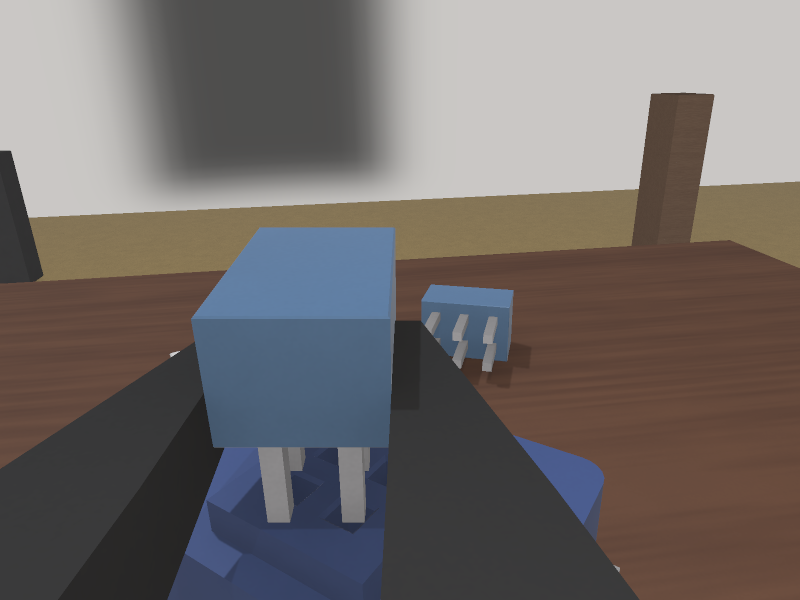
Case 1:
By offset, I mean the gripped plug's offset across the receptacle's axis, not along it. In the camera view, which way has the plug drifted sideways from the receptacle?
To the left
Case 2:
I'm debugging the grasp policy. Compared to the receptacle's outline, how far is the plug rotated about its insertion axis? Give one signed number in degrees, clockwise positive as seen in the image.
-33°
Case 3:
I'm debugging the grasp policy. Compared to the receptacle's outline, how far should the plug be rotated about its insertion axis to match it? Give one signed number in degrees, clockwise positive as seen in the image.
33°
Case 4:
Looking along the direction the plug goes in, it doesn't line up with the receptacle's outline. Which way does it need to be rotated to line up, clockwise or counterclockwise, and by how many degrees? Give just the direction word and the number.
clockwise 33
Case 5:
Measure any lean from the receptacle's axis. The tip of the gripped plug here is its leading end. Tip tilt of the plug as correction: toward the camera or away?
As correction, the tip should be tilted 3° toward the camera.
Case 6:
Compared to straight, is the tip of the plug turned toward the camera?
No
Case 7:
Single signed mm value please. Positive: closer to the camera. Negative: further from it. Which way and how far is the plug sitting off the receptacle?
1
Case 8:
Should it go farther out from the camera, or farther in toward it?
Farther out from the camera, 1 mm.
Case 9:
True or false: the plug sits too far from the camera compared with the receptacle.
False
